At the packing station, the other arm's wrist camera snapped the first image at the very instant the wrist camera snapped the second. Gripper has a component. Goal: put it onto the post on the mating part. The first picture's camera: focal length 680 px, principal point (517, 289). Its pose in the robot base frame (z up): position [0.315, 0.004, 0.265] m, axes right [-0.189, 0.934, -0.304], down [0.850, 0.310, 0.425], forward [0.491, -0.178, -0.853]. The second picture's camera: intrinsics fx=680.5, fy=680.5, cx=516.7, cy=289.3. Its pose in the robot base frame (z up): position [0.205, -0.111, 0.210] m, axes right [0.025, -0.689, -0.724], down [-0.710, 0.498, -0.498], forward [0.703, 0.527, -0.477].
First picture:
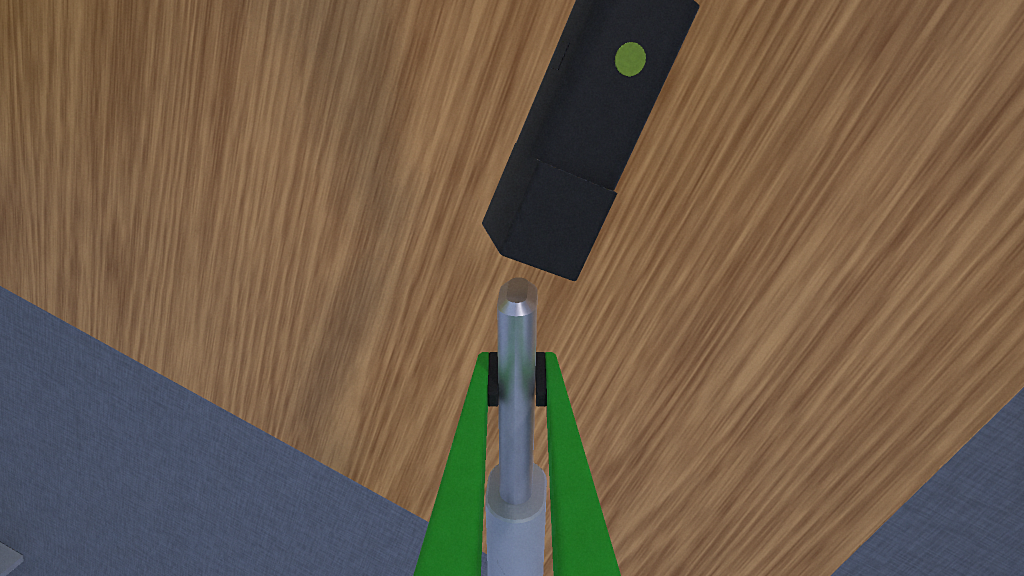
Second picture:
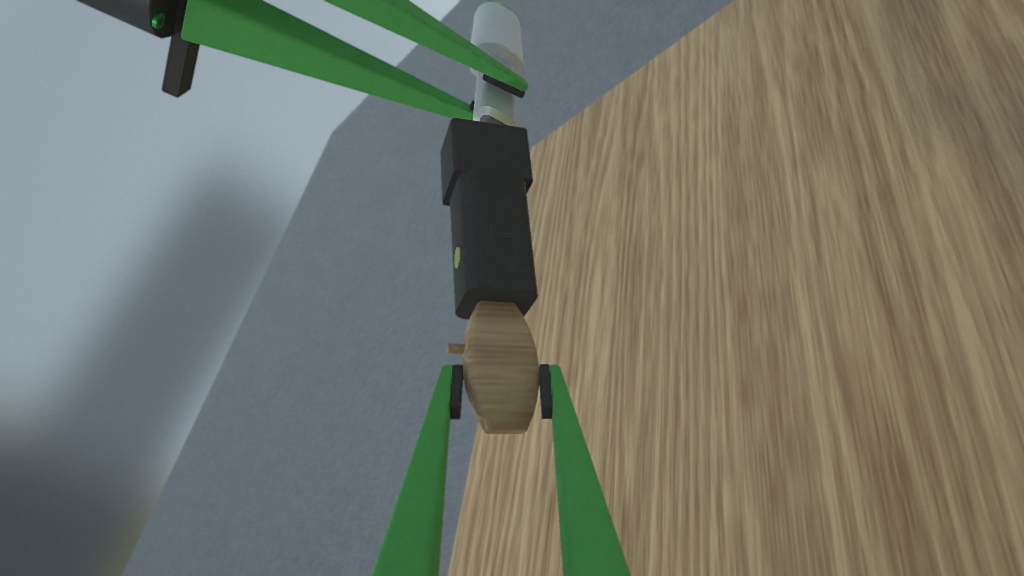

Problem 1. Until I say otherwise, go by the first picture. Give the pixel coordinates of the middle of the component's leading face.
(526, 251)
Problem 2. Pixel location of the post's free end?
(517, 289)
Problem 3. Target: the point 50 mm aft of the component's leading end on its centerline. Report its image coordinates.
(634, 6)
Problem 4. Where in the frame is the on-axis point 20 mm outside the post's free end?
(518, 204)
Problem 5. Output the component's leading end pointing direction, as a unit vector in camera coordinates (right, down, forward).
[-0.39, 0.88, 0.25]
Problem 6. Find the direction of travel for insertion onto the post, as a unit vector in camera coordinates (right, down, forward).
[0.00, 0.85, 0.53]
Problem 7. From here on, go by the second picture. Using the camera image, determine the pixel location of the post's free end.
(495, 126)
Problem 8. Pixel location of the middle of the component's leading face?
(483, 141)
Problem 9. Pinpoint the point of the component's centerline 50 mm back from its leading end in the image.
(495, 292)
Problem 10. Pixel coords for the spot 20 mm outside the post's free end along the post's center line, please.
(494, 152)
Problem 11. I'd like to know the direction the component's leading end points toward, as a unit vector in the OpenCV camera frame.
[-0.09, -0.88, 0.46]
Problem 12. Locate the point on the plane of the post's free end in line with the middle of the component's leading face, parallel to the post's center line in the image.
(483, 127)
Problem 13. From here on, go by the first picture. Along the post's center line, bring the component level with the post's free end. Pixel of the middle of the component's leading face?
(525, 297)
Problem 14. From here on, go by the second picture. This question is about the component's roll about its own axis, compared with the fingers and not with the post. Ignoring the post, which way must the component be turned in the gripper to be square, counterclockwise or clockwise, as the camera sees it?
It must be turned counterclockwise in the gripper.
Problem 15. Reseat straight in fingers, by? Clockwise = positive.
-16°
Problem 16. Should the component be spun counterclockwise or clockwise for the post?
Clockwise
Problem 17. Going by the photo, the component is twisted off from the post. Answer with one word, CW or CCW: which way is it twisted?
CCW
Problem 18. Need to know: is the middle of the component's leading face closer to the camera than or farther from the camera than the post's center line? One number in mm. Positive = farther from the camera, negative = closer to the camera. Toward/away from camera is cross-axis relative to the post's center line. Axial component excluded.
0.5
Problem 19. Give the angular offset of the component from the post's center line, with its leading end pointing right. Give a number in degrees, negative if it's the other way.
-6
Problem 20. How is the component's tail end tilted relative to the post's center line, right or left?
right
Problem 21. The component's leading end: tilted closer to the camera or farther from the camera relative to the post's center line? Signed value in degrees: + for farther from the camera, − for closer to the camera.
-27
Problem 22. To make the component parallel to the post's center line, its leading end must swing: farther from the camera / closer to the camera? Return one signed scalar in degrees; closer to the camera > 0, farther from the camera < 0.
-27
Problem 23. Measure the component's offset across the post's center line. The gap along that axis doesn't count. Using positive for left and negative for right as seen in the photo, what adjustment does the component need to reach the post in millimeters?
-3.4 mm
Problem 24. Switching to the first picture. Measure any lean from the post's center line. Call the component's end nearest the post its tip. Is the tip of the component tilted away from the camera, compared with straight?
No
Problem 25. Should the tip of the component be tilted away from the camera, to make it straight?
Yes
